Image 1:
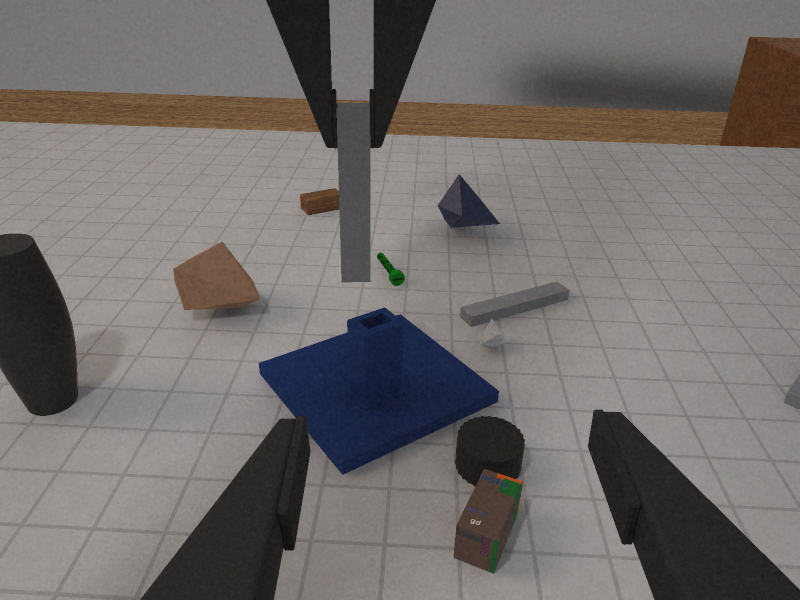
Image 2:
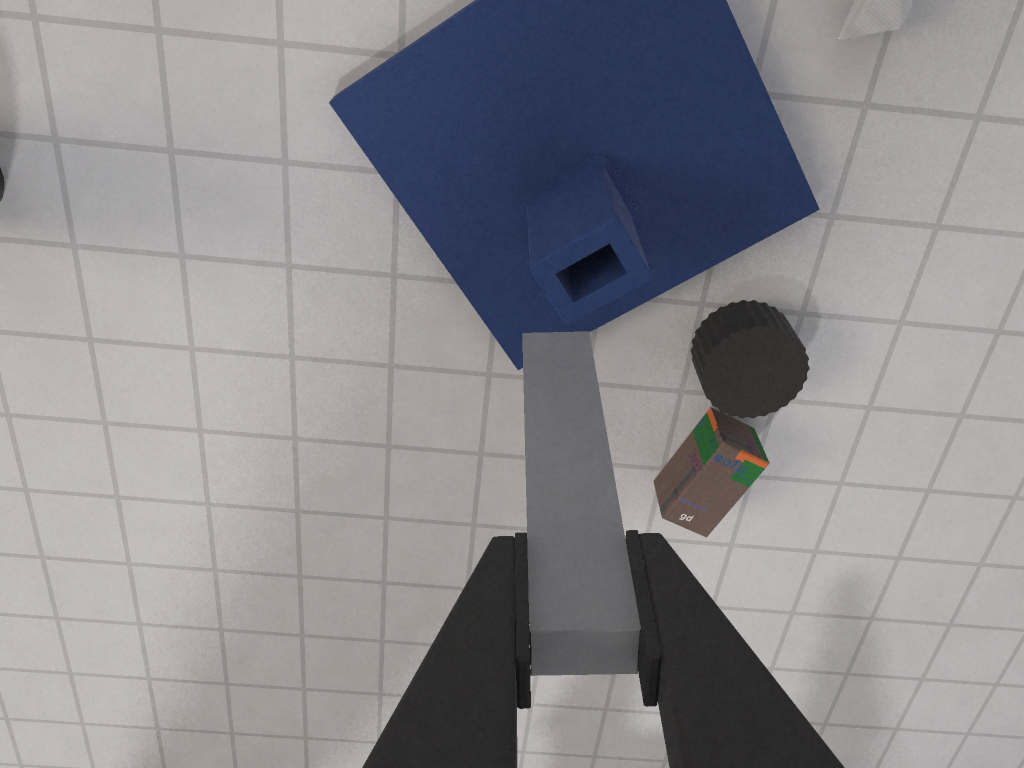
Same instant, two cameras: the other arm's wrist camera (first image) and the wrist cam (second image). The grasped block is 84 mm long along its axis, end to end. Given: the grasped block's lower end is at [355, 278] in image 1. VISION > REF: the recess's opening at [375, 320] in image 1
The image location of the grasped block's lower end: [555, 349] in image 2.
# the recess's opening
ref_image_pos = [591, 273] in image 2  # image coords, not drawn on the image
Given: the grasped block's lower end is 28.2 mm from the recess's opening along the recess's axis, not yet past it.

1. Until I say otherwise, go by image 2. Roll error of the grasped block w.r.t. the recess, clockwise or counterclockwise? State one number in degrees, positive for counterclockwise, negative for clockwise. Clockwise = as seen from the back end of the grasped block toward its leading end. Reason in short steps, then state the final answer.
Across its leading end, its midline runs from [522, 349] to [588, 348]
Matched to the recess, that would run from [527, 364] to [584, 333]
So it's rolled about 30° clockwise
=> -30
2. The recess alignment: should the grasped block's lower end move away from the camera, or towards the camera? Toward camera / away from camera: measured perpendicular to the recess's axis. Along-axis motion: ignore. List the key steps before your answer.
Image 2: leading end at [555, 349], recess at [591, 273]
Image 1: leading end at [355, 278], recess at [375, 320]
Let g be the gap along the axis, d the offset away from image 2's camera, and s the offset to the right in image 2
s ≈ -10.3 mm
In image 2 it looks 14.1 mm out along the axis: 0.41 g + 0.91 d + 0.06 s = 14.1
In image 1 it looks 21.0 mm out along the axis: 0.85 g - 0.53 d + 0.1 s = 21.0
Solving: g = 28.1 mm, d = 3.5 mm
=> towards
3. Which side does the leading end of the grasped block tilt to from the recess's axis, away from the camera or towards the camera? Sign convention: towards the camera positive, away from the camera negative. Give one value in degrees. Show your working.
Leading end at [555, 349]
50 mm back along its center line: [569, 492]
If it were straight, that would be at [569, 494]
The difference has a component of 1.6 px towards the camera
At about 4.84 px/mm, that's 1.6 / 4.84 = 0.3 mm
Its back end leans asin(0.3 / 50) = 0° that way
=> 0
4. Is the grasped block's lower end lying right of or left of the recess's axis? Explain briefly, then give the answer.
Leading end at [555, 349], recess at [591, 273]
Gap along the axis ≈ 28.2 mm
Pushed straight in, it lands at [550, 293]
Its miss has a component of 43.0 px left
Scale that way ≈ 4.16 px/mm
Offset = 43.0 / 4.16 = 10.3 mm
=> left
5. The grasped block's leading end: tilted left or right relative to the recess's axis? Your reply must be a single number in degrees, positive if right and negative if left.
0
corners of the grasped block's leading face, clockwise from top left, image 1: [341, 274], [370, 274], [370, 282], [341, 282]
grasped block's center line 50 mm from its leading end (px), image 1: [354, 180]
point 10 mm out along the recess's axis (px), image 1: [375, 304]
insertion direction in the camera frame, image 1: [-0.02, 0.86, 0.51]
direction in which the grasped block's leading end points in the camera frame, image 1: [-0.02, 0.87, 0.50]
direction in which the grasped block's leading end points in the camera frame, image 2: [0.00, -0.51, 0.86]
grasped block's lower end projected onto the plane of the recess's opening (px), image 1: [356, 326]
